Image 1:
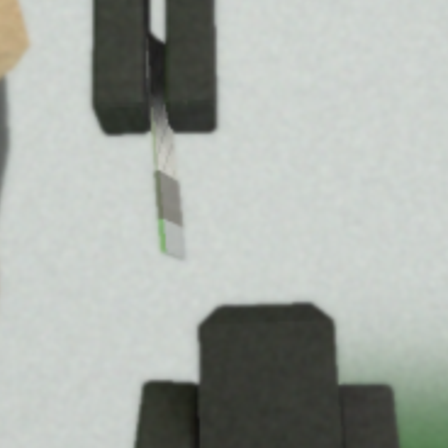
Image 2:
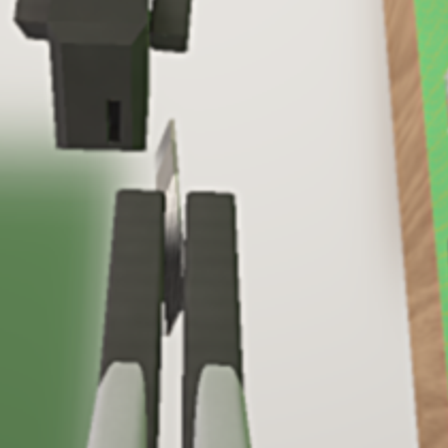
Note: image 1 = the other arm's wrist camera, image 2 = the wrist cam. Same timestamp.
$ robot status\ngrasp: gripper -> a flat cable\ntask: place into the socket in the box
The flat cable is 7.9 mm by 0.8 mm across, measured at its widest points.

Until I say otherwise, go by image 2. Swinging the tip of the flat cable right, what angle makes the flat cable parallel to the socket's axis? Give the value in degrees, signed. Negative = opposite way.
4.6
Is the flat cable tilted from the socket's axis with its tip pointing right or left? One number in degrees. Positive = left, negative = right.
4.6
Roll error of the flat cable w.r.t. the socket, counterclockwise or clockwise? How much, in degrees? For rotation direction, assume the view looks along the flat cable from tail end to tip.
16.1° clockwise
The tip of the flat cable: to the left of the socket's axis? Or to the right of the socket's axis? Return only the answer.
right
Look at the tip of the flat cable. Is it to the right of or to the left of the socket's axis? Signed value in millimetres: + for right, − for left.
8
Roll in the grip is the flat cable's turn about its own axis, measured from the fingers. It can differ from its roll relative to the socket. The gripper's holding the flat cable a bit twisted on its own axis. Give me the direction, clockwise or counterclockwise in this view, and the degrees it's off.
Clockwise, 16.1°
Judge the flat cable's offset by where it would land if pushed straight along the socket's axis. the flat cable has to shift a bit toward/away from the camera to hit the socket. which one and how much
away, 5 mm
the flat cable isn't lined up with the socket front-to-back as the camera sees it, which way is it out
forward, toward the camera
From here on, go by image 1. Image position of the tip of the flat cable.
[173, 256]
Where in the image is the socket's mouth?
[240, 318]
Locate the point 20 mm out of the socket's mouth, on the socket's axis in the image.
[235, 161]
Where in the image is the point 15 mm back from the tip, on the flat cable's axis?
[163, 138]
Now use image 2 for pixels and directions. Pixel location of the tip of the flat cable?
[164, 137]
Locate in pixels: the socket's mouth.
[114, 122]
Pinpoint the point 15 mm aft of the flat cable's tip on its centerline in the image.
[170, 221]
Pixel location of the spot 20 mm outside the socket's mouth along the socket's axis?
[103, 229]
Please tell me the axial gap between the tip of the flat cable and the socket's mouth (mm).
7
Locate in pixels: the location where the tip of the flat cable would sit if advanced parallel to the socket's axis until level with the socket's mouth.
[165, 102]
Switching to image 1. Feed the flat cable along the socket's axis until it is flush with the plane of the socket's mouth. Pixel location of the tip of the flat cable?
[174, 317]
